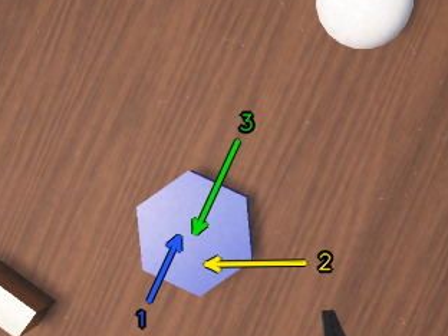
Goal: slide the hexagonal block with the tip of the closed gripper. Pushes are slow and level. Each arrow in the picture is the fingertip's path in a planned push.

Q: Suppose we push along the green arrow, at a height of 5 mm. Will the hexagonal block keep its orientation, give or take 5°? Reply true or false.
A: true
